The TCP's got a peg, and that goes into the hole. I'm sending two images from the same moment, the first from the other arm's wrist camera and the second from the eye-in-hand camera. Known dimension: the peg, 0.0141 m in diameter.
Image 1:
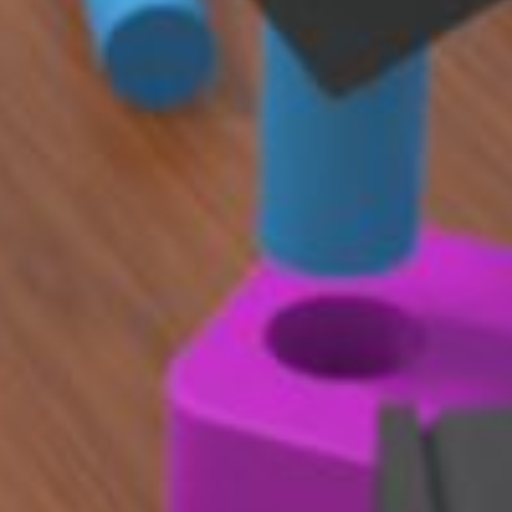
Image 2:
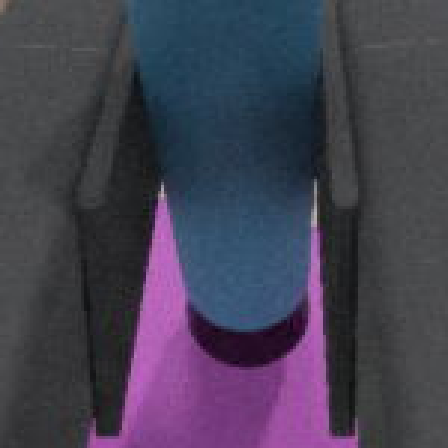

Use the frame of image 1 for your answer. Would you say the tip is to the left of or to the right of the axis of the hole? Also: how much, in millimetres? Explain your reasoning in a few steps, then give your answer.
Tip at (337, 237), hole at (343, 336)
Gap along the axis ≈ 10.3 mm
Pushed straight in, it lands at (333, 336)
Its miss has a component of 10.8 px left
Scale that way ≈ 11.22 px/mm
Offset = 10.8 / 11.22 = 1.0 mm
Final answer: 1.0 mm left
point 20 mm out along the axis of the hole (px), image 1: (352, 139)
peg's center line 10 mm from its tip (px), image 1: (341, 136)
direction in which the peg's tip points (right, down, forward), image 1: [0.00, 0.79, 0.61]
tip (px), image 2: (245, 267)
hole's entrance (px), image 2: (247, 307)
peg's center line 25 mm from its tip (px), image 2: (238, 171)
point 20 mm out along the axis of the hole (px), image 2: (242, 242)
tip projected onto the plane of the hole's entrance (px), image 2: (248, 298)
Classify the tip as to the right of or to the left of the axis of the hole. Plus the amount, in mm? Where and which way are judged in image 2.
0.1 mm right
